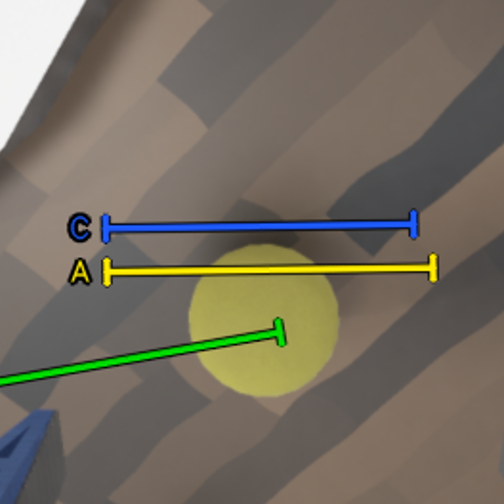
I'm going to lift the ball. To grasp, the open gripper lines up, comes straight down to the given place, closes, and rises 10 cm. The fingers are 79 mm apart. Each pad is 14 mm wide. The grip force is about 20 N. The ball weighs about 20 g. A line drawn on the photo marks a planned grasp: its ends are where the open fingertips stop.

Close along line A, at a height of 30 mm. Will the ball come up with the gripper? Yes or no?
No
